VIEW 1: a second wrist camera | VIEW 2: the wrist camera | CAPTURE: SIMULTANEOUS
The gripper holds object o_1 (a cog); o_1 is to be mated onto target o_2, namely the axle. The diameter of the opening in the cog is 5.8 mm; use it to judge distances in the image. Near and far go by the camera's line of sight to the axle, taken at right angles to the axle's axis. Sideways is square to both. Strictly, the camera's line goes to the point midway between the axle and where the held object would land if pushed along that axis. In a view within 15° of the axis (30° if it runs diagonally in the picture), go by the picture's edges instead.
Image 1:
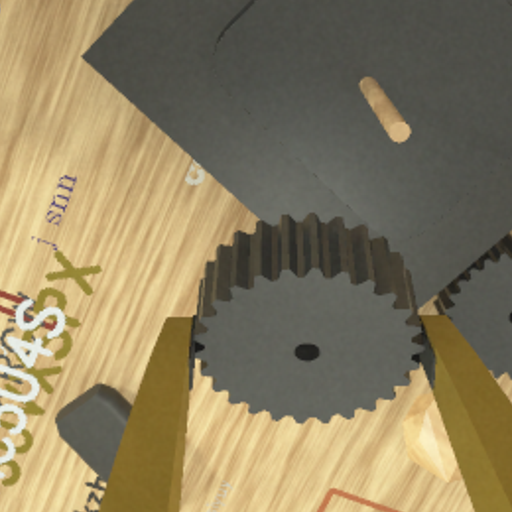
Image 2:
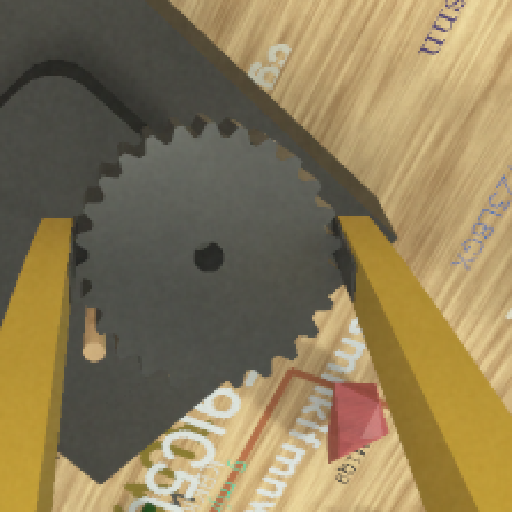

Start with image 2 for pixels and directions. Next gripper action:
Swing the cog's back end 3° to the left and 17° further from the camera, pivoting on its leading end. Move the cog 23.5 mm to the left and 36.4 mm further from the camera. Then push it straight on.
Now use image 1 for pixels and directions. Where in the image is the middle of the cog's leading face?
(304, 294)
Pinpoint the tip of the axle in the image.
(399, 132)
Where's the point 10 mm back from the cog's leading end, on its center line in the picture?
(306, 326)
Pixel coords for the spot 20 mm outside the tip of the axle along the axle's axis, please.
(417, 158)
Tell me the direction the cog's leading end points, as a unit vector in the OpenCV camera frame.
[0.05, -0.57, 0.82]
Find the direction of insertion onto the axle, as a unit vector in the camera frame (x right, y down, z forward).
[0.02, -0.29, 0.96]
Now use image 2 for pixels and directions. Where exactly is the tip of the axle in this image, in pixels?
(94, 352)
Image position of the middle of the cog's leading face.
(198, 235)
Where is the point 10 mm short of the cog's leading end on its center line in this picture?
(204, 247)
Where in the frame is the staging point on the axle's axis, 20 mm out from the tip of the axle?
(90, 412)
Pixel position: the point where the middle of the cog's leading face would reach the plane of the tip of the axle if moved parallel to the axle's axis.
(194, 208)
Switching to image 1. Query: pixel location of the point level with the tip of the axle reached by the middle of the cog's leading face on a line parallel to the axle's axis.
(301, 273)
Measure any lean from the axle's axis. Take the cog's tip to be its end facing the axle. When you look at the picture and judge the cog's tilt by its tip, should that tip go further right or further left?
The tip should go further left.
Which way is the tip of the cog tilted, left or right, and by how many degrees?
Right, 8 degrees
